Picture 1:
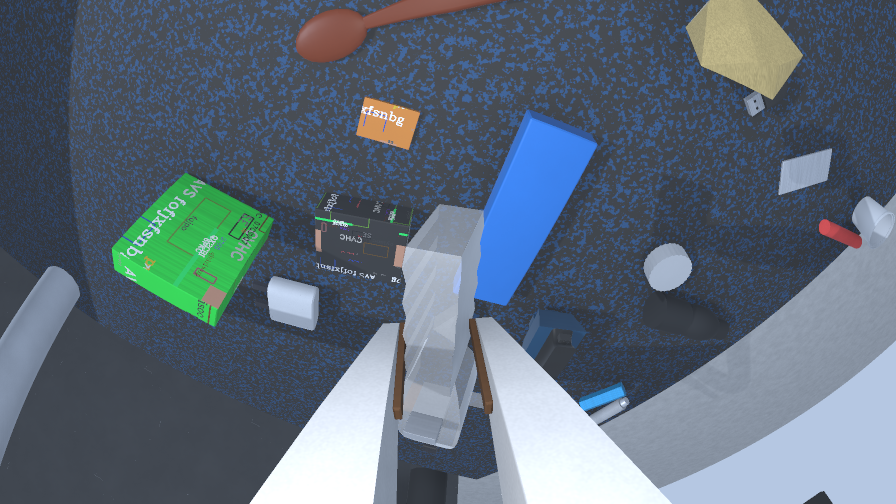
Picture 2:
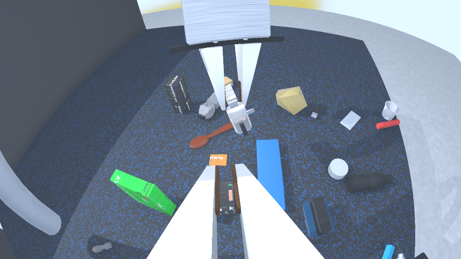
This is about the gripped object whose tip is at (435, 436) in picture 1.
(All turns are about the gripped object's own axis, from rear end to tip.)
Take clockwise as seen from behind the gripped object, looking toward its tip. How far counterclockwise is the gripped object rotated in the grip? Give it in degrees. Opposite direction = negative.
-18
